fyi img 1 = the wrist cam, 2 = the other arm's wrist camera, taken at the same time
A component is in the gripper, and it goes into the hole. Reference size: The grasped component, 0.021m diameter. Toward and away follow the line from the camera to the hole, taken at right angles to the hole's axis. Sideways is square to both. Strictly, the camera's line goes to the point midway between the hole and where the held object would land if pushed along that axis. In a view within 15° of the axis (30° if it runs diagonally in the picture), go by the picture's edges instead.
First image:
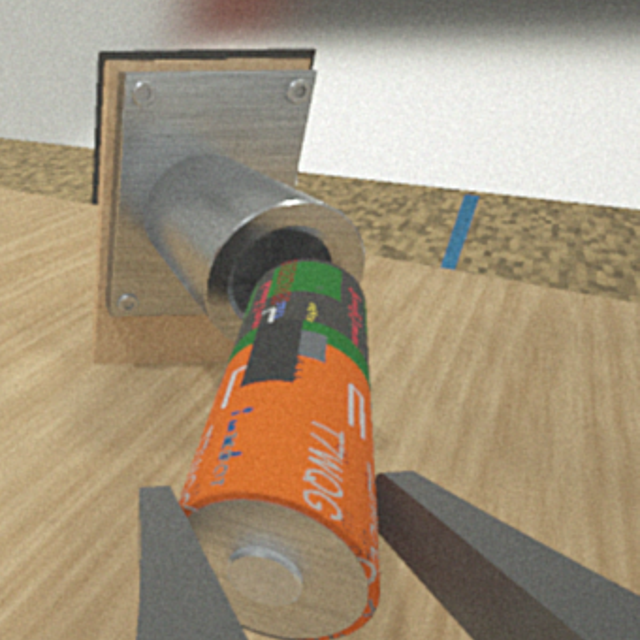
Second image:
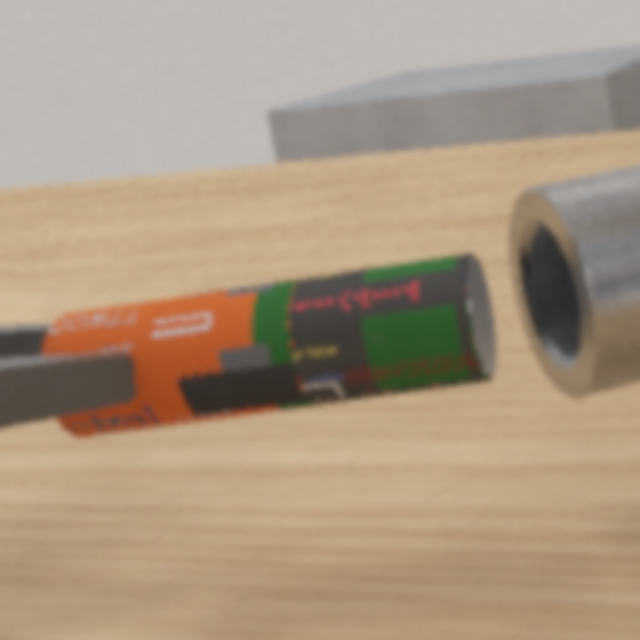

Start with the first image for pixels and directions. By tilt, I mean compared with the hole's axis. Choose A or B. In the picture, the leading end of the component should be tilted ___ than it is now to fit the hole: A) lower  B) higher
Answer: A
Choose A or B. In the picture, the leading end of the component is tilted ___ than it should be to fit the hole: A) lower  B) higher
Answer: B
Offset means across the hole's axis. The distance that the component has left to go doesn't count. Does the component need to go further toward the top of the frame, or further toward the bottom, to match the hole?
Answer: Further toward the top
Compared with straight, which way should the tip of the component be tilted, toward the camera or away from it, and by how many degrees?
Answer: Toward the camera, 22°
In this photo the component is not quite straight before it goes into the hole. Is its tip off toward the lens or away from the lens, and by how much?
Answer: Away from the lens, 22°
